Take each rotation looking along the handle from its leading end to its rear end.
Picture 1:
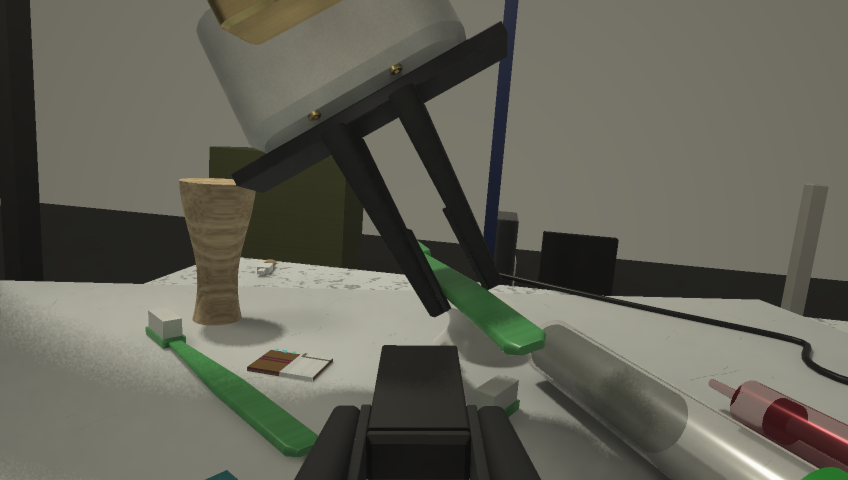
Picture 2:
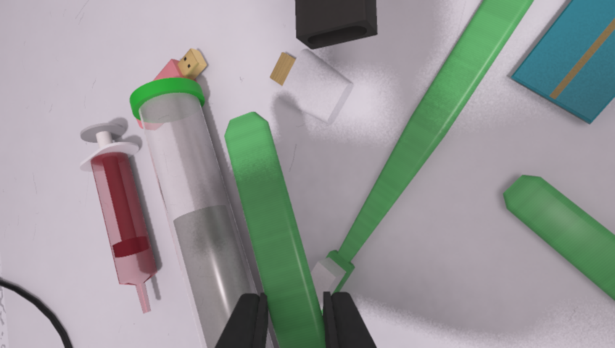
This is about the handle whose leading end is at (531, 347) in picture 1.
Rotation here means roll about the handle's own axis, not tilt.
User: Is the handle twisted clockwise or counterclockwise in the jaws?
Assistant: clockwise

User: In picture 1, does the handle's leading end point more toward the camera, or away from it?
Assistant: toward

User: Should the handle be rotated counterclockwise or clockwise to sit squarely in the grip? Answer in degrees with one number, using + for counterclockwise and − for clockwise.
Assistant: 16.9
